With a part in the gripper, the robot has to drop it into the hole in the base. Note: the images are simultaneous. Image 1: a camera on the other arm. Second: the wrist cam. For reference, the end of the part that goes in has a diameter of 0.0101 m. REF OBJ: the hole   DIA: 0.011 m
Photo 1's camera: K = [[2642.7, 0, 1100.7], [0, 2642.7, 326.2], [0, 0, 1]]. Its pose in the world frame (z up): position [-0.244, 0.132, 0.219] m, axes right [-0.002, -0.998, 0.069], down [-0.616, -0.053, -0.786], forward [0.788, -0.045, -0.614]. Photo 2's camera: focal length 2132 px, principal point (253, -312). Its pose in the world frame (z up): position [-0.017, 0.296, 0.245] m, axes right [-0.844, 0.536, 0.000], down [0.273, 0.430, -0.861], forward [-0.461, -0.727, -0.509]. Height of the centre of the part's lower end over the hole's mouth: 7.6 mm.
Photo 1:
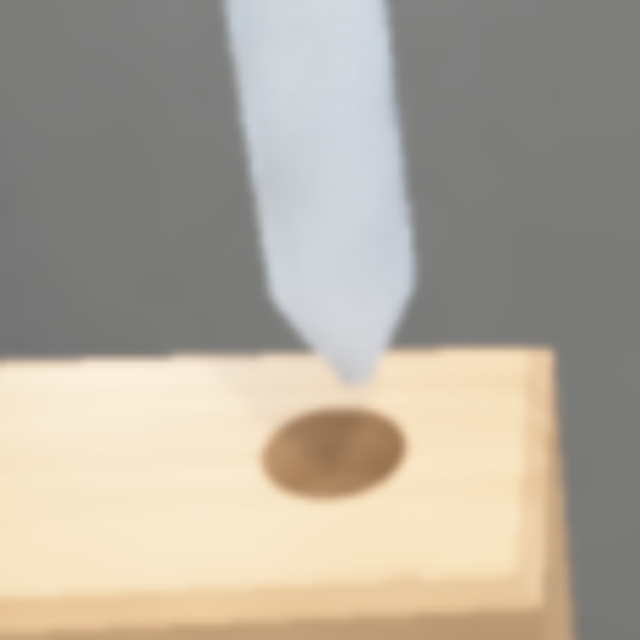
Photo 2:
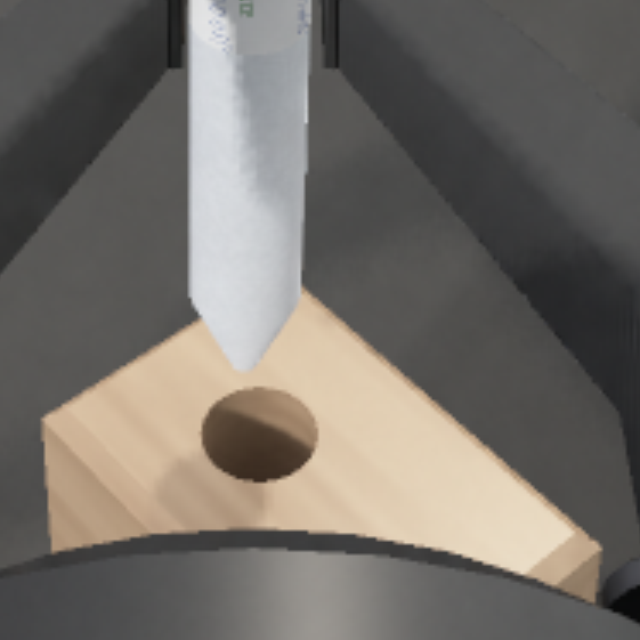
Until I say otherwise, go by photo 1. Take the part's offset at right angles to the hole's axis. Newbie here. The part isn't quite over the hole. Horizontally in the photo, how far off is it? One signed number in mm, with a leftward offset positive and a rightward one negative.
-2.3 mm
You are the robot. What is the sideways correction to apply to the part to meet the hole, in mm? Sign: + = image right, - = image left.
-2.3 mm
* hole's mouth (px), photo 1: (334, 452)
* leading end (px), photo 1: (355, 375)
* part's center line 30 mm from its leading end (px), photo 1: (310, 38)
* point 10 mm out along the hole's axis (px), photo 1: (319, 350)
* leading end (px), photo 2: (244, 361)
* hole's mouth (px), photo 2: (259, 433)
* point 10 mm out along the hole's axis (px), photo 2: (259, 358)
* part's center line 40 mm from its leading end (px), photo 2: (250, 18)
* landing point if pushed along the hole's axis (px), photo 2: (244, 417)
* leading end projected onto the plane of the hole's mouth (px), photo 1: (365, 452)
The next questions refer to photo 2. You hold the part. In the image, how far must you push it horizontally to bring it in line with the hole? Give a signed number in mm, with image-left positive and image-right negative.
-1.4 mm
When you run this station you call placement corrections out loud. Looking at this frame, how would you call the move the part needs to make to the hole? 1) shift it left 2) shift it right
2
